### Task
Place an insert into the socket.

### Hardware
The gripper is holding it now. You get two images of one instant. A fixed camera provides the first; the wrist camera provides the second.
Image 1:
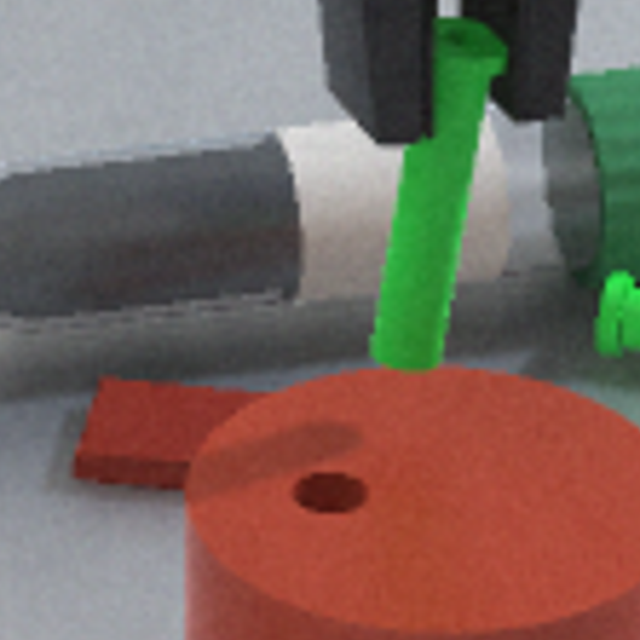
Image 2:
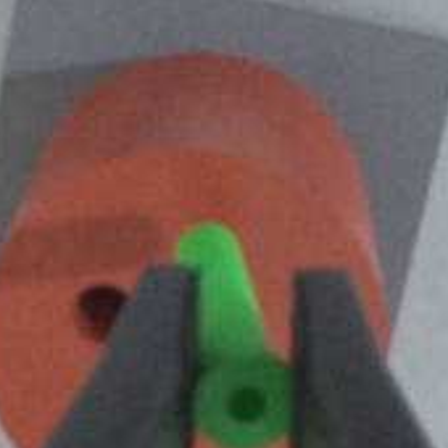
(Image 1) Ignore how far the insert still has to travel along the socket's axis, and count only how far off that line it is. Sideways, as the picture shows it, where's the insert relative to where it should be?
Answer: Too far right
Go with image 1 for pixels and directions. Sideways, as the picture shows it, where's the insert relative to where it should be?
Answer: Too far right
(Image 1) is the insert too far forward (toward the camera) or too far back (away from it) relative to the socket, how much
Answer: too far back, 14.1 mm
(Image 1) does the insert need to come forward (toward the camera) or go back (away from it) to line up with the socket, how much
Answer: forward, 14.1 mm
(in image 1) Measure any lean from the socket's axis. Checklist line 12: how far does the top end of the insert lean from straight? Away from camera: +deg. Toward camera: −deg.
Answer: 3°
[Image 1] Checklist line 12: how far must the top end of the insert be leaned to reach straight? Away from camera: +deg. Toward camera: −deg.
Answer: -3°
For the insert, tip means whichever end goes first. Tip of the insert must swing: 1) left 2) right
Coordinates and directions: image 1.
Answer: 2
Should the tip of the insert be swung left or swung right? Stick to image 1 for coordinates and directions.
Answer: It should be swung right.
